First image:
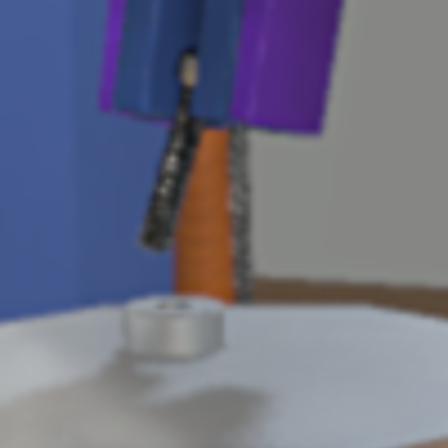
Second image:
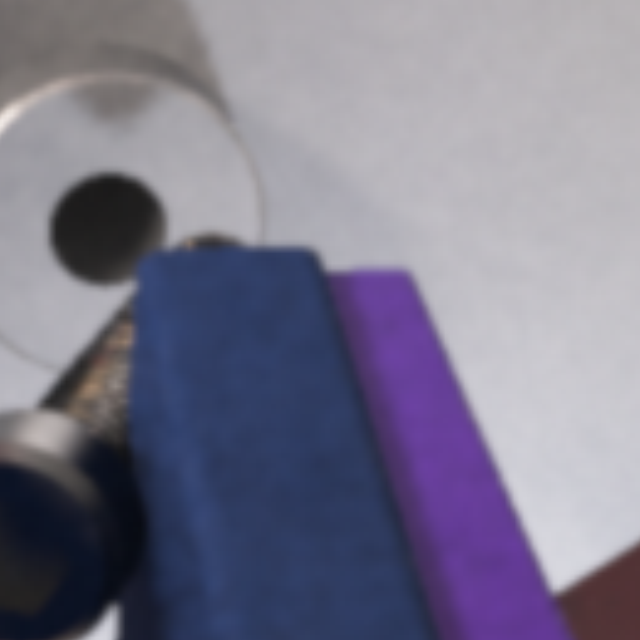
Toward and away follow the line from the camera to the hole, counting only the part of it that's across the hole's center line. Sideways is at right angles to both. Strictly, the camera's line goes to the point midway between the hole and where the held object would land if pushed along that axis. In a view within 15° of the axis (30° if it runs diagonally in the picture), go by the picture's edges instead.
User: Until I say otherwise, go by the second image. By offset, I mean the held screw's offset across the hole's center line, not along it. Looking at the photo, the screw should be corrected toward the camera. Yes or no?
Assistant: Yes
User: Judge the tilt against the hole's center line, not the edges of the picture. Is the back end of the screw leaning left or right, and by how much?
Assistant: Left, 20.0°
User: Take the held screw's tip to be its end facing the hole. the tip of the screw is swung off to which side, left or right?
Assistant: right
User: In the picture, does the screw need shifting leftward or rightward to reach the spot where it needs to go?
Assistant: It needs shifting leftward.
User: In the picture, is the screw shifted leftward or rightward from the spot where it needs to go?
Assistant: It's shifted rightward.
